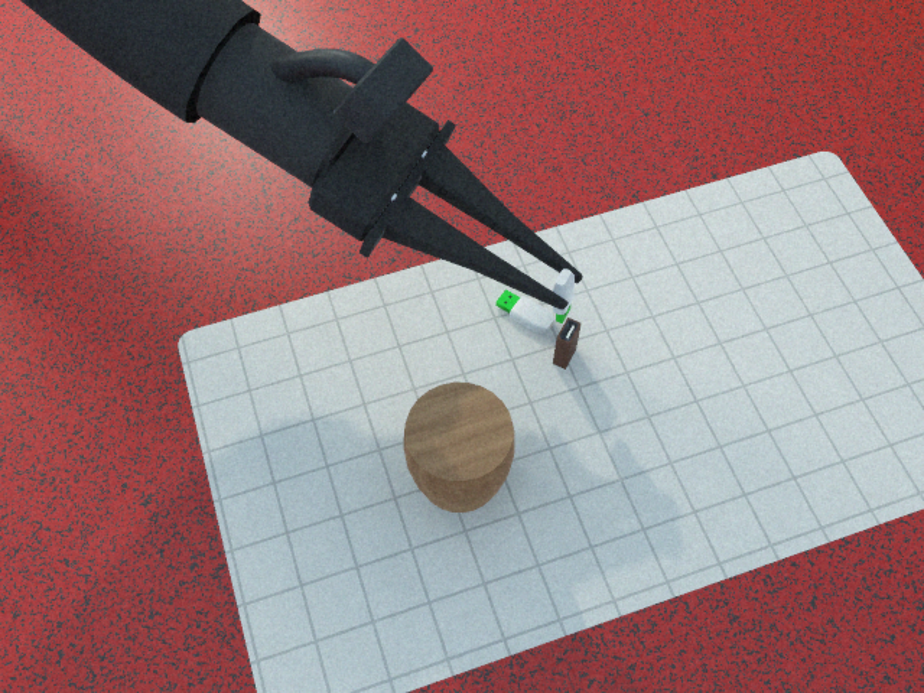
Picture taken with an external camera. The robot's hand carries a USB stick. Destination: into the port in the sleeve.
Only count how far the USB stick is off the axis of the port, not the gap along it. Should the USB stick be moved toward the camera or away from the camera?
toward the camera

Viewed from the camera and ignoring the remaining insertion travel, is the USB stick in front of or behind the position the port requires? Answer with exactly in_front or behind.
behind

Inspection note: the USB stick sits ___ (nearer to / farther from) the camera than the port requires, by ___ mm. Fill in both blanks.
Farther from, 1.7 mm

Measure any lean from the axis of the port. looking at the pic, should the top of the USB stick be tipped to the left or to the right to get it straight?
right

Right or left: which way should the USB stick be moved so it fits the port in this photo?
right

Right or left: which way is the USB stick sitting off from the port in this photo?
left
